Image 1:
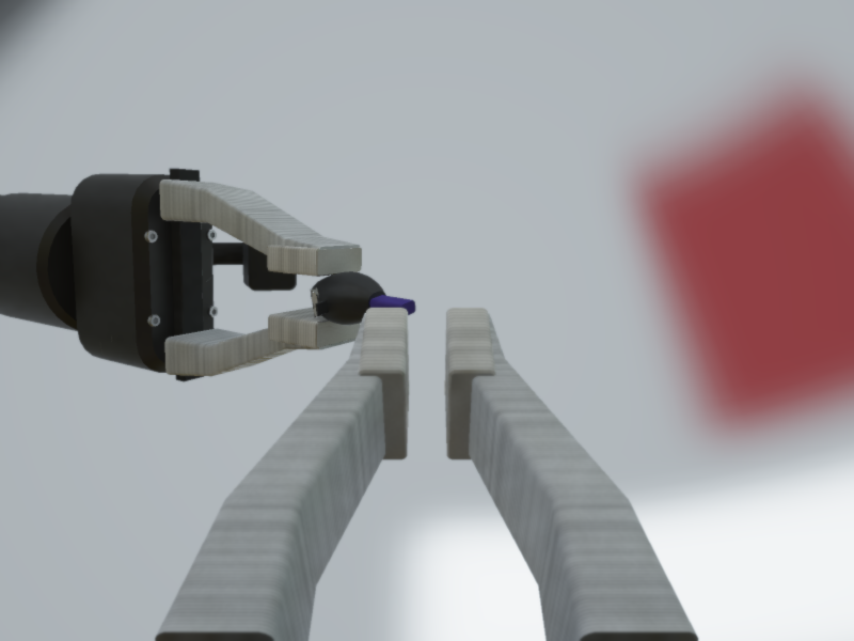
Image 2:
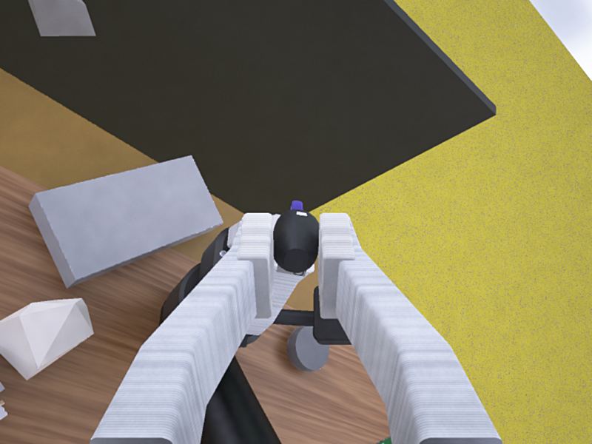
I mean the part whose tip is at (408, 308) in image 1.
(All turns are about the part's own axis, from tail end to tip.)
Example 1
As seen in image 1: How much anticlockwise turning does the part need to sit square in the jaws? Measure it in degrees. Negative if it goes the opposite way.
-11

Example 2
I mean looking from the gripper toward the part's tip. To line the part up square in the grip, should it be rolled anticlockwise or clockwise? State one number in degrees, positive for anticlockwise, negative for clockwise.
11

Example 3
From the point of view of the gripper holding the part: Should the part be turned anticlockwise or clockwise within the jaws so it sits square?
anticlockwise
